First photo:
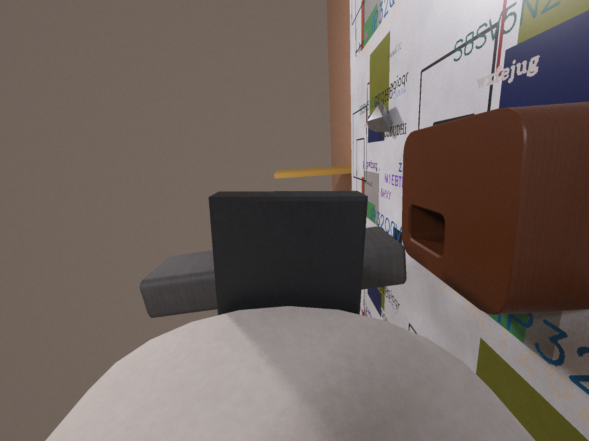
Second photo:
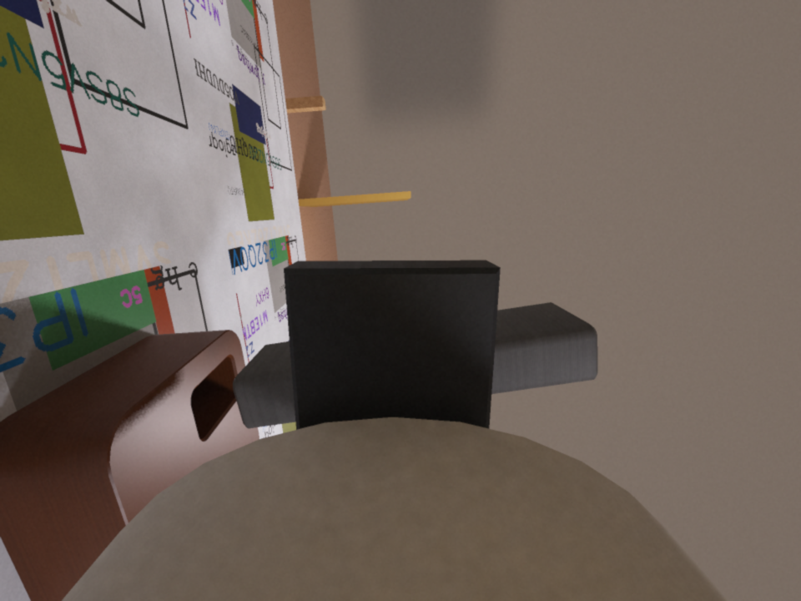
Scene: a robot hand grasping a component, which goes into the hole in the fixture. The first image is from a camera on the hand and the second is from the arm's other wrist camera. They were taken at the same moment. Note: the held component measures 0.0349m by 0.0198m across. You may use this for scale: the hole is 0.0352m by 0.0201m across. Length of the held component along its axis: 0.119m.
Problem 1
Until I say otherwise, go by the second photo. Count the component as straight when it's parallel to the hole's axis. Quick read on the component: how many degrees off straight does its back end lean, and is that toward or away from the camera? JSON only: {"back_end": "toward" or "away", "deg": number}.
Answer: {"back_end": "toward", "deg": 1.9}
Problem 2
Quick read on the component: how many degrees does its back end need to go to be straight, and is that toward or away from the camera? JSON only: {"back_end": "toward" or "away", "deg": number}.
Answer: {"back_end": "away", "deg": 1.9}
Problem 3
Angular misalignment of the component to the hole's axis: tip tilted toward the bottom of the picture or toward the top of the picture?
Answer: down
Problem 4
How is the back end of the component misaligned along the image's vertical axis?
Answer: Tilted up
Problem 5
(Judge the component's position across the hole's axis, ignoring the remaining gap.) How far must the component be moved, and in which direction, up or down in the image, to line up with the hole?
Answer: 3 mm down
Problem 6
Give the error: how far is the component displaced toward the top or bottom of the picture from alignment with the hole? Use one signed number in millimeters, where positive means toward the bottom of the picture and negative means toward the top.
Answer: -3 mm
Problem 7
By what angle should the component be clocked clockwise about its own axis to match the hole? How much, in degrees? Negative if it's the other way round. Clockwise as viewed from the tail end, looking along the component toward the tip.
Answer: -1.9
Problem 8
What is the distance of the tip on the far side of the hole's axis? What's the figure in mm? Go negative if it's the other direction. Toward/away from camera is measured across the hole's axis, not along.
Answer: -12
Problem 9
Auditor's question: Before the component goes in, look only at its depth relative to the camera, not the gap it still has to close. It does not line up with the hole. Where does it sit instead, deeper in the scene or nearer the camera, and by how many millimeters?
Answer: Nearer the camera, 12 mm
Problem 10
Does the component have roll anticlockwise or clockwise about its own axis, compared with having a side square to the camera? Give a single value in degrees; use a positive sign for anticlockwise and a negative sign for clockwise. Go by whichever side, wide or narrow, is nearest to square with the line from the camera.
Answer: 23.9
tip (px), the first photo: (392, 252)
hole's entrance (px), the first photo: (423, 228)
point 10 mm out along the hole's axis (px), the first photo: (404, 229)
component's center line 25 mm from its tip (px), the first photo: (342, 259)
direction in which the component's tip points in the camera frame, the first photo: [0.99, -0.15, -0.04]
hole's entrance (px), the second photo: (218, 394)
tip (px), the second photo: (255, 383)
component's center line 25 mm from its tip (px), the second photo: (320, 373)
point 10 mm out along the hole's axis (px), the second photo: (242, 392)
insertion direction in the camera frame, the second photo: [-1.00, 0.07, 0.01]
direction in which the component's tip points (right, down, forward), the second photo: [-0.99, 0.15, 0.03]
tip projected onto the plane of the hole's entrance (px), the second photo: (203, 386)
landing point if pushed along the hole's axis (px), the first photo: (432, 249)
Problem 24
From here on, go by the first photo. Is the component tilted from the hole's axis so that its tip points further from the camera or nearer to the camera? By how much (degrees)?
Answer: 1.8° nearer
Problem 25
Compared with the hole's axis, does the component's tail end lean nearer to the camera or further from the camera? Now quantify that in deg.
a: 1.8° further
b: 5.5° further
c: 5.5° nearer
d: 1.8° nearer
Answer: a
